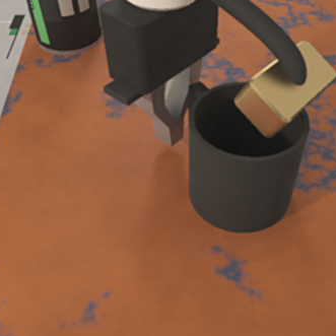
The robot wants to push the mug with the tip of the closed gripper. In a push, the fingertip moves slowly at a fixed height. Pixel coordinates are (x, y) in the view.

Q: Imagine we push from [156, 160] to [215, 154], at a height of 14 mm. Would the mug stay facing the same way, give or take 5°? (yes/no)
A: no
